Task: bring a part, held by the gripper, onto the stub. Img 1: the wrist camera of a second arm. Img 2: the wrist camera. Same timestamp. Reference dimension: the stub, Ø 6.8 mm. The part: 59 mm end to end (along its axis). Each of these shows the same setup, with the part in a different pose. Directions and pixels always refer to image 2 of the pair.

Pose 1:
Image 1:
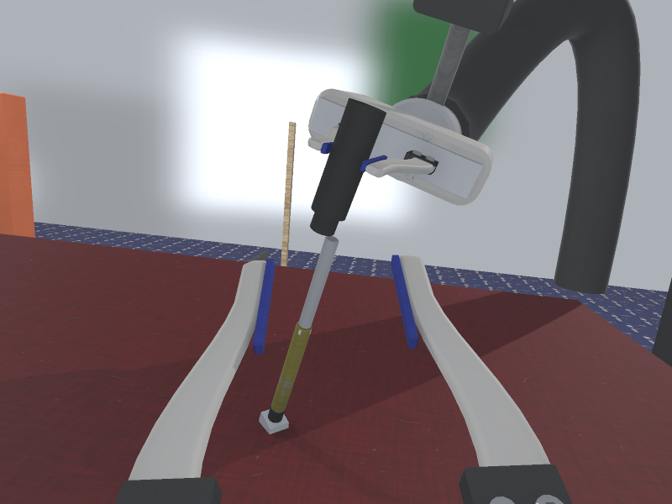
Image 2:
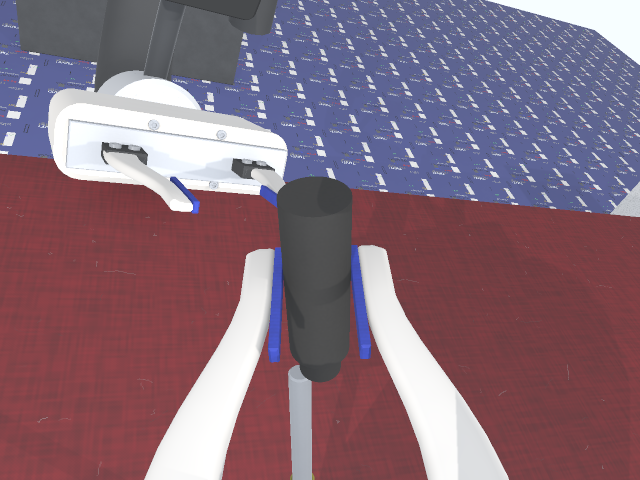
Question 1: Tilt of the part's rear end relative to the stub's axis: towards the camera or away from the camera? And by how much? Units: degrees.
Towards, 5°
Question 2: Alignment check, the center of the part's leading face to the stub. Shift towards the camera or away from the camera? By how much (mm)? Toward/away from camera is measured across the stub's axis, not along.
Towards, 0.4 mm
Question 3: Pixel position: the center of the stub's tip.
(299, 372)
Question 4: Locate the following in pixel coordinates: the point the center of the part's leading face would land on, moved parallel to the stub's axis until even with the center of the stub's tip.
(320, 370)
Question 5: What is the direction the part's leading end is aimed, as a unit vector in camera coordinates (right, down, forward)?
[0.02, 0.79, 0.61]

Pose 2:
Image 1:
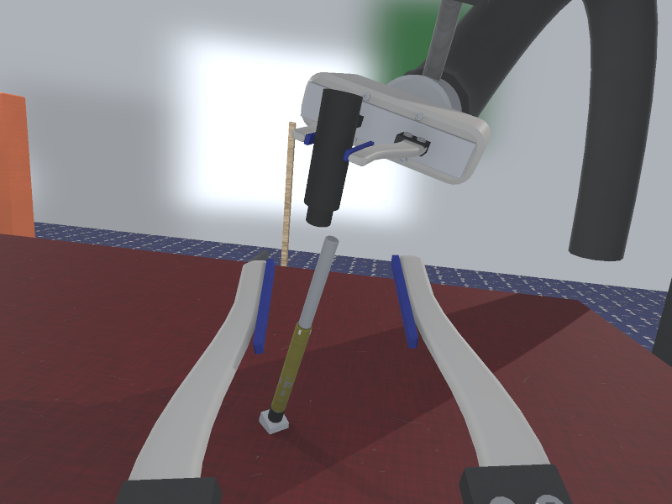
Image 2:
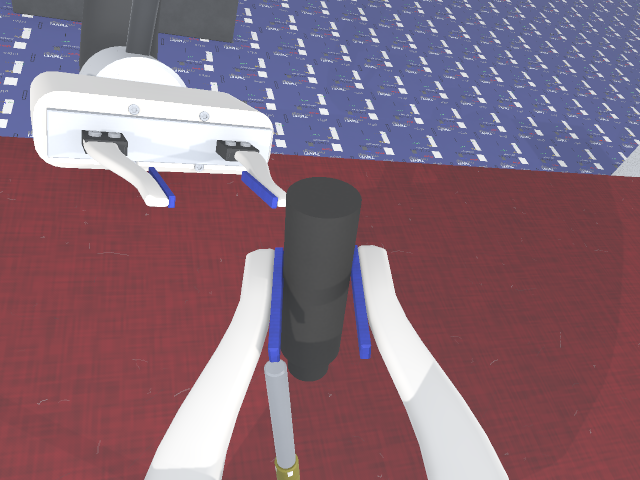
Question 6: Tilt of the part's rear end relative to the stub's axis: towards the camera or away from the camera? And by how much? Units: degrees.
Towards, 1°
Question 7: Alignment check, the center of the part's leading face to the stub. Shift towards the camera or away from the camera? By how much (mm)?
Away, 3.6 mm
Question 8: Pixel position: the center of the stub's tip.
(275, 366)
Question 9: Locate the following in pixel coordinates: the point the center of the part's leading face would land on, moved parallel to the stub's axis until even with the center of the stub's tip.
(308, 372)
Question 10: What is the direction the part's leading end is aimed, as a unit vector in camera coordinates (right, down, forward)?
[-0.08, 0.79, 0.61]

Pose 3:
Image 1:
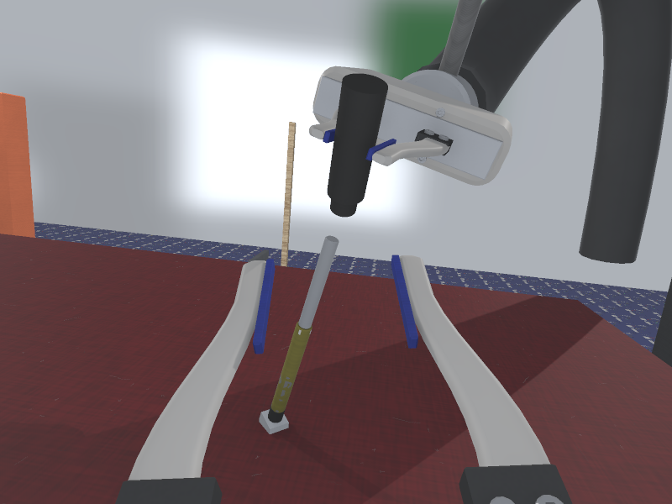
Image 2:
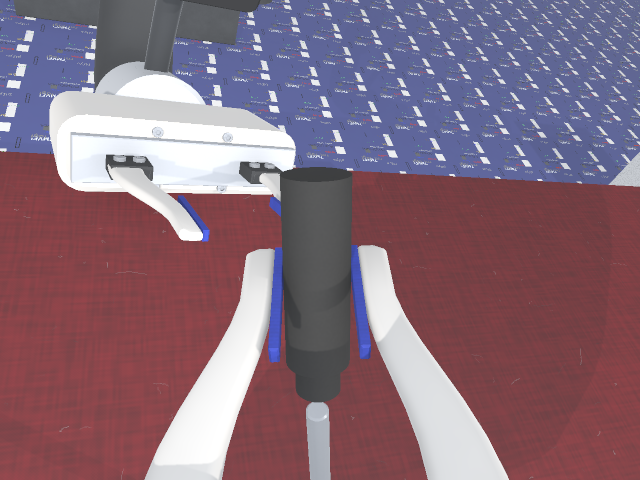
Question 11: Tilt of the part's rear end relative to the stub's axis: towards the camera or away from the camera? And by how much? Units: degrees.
Away, 18°
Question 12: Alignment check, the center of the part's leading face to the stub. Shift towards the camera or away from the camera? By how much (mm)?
Away, 3.4 mm
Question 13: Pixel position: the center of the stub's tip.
(317, 409)
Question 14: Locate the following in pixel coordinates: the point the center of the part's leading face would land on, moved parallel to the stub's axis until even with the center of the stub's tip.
(319, 420)
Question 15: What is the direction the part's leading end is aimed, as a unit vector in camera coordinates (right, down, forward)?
[0.01, 0.95, 0.33]

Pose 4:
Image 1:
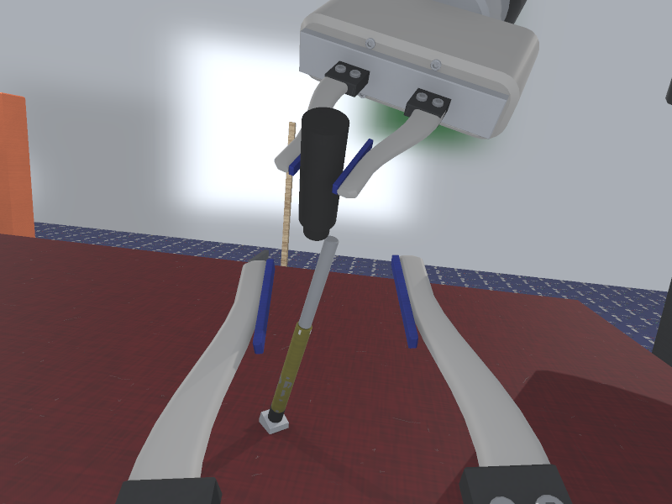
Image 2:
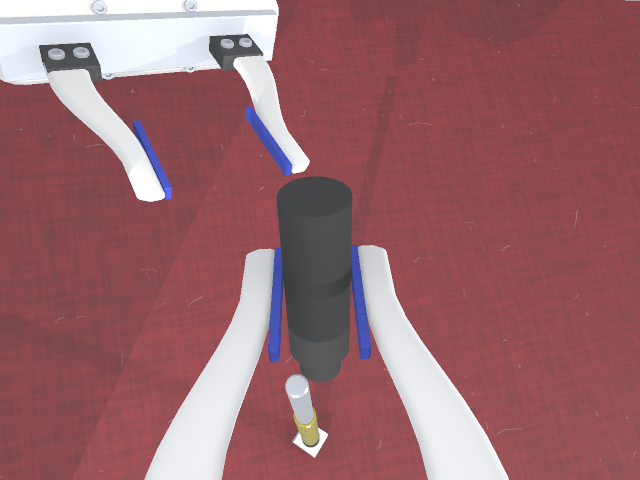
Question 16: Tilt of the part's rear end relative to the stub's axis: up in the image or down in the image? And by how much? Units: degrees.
Up, 25°
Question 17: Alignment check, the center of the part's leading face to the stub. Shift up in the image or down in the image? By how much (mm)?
Down, 5.1 mm
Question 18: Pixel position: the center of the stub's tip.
(296, 385)
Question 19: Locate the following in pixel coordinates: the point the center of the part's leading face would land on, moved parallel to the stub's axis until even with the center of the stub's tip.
(320, 367)
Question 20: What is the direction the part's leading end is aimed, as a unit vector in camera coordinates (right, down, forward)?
[0.02, 0.79, 0.61]

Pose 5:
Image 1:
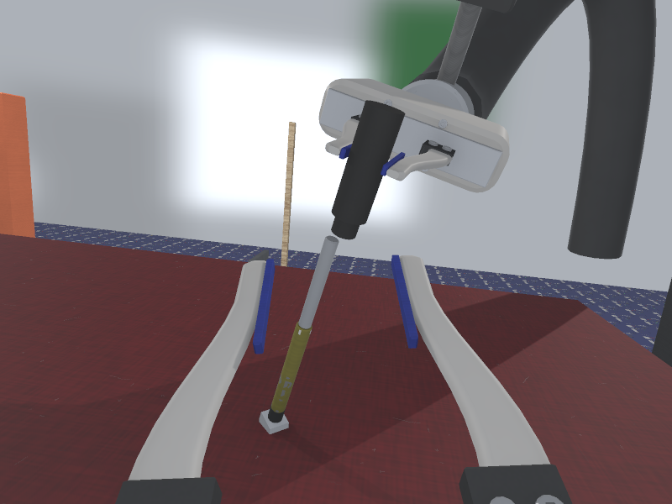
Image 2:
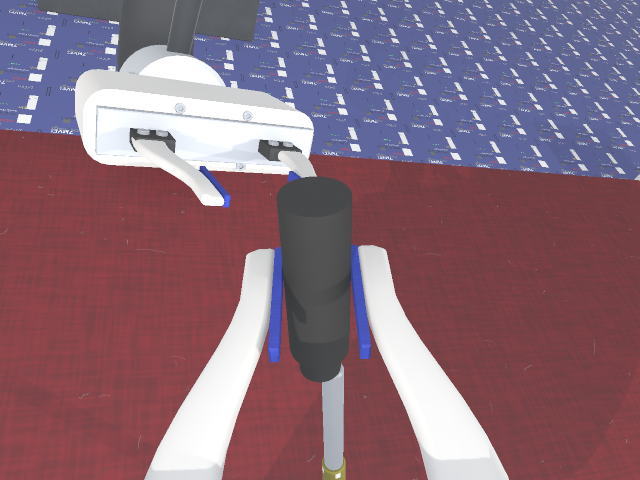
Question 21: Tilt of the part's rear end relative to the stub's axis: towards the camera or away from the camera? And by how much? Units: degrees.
0°
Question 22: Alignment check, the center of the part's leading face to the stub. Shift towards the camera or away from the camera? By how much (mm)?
Away, 2.1 mm
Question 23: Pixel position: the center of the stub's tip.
(332, 368)
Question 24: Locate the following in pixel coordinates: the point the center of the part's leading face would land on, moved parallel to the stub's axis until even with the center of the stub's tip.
(320, 374)
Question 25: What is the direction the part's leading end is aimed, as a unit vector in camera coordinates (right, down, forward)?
[0.02, 0.79, 0.61]
